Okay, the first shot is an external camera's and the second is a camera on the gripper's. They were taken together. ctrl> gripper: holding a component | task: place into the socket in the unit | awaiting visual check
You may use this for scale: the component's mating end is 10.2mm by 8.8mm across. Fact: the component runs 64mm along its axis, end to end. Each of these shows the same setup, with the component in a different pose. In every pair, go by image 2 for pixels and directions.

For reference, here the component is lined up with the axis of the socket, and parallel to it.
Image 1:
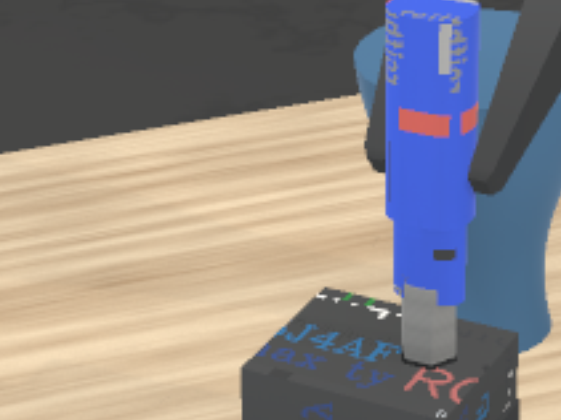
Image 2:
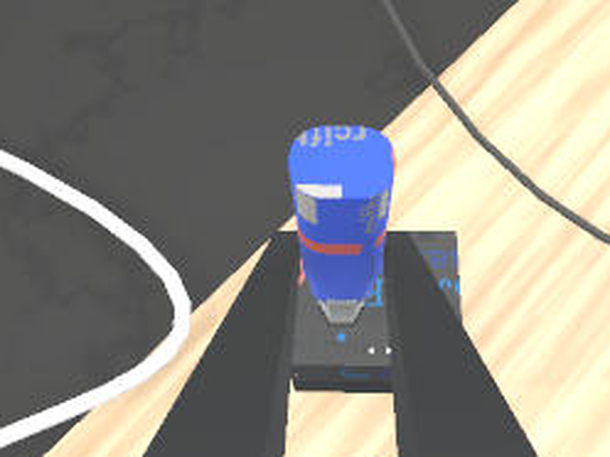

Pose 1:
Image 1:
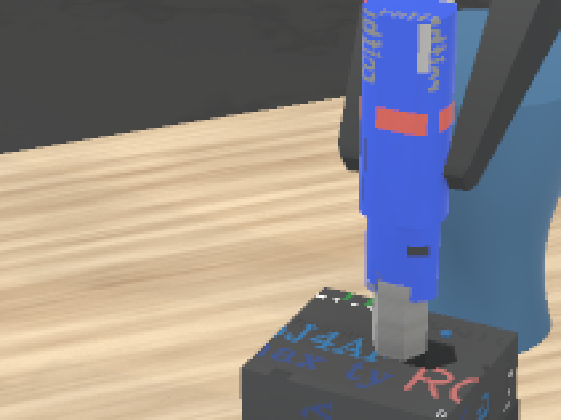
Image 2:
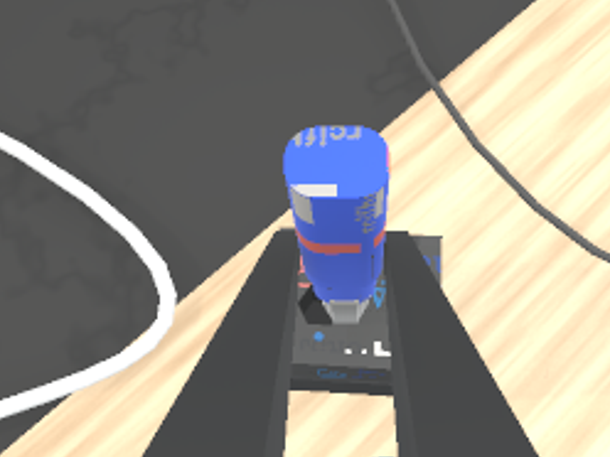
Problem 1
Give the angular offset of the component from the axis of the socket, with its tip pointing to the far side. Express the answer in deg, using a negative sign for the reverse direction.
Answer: 0
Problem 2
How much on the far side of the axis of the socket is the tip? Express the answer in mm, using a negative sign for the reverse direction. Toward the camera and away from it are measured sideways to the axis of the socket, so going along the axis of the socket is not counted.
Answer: 0

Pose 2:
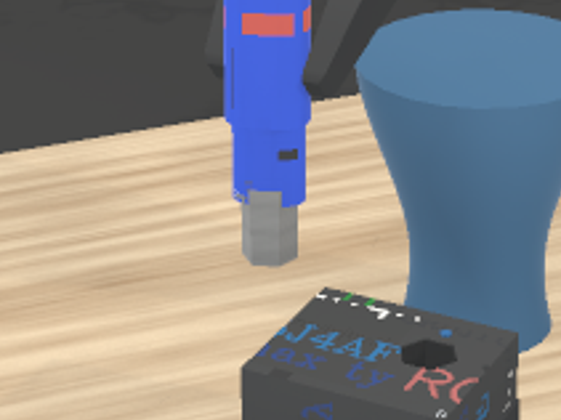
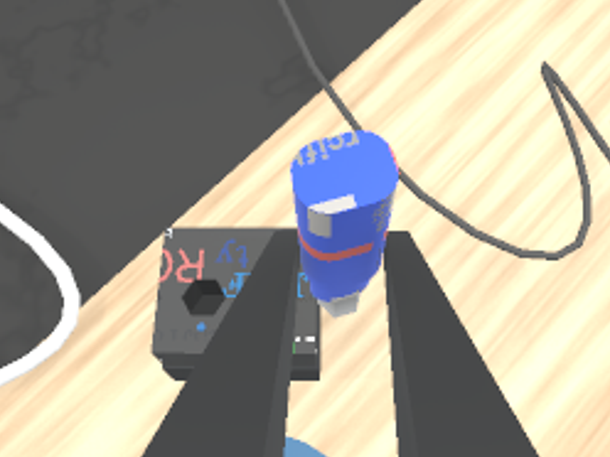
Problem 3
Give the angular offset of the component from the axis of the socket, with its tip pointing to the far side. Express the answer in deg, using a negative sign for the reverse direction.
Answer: 3
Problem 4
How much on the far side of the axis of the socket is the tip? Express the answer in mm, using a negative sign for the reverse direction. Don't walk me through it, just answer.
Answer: -13

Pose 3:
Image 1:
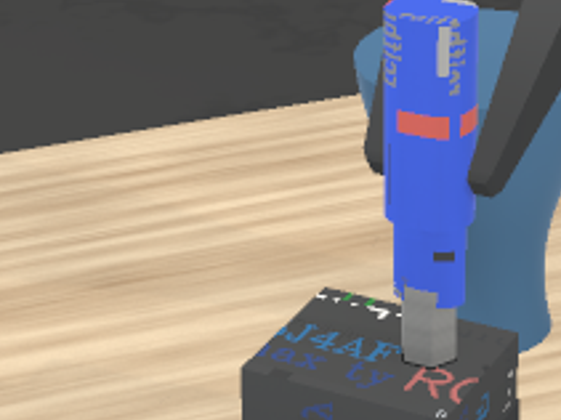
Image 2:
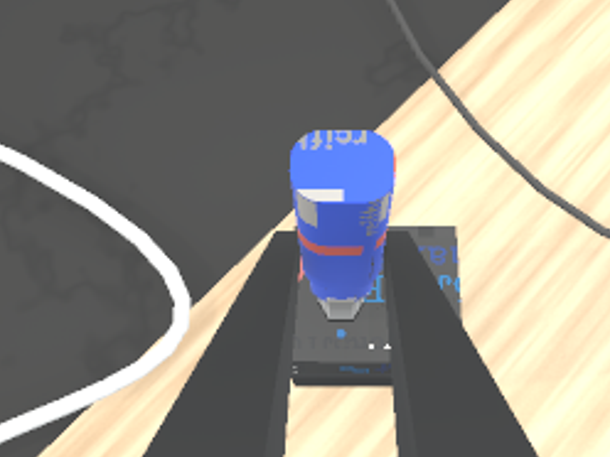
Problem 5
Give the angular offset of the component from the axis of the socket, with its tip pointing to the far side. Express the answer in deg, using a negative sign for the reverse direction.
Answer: 0
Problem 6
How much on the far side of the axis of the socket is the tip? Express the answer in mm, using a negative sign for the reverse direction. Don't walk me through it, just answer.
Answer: 0

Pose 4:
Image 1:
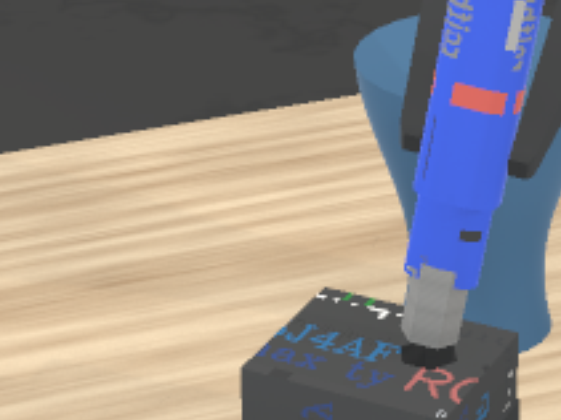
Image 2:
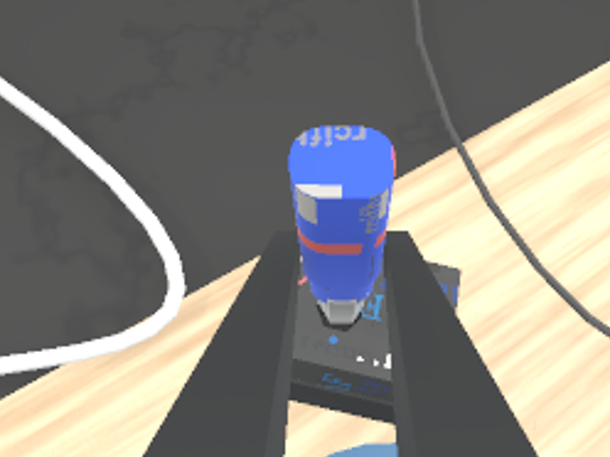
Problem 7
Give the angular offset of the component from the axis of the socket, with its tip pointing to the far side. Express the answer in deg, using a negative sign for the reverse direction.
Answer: 9
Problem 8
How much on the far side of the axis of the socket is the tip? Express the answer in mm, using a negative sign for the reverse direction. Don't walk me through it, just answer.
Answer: 0

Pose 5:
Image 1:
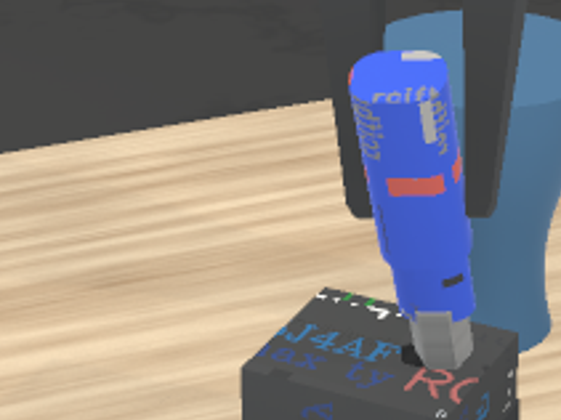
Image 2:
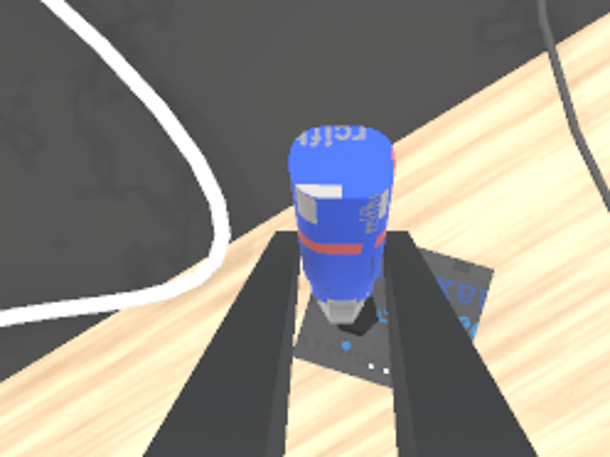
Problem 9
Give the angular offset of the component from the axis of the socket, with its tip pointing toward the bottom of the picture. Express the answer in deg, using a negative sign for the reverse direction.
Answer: 20
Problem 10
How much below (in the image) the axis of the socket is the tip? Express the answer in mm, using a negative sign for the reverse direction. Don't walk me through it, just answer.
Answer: -2
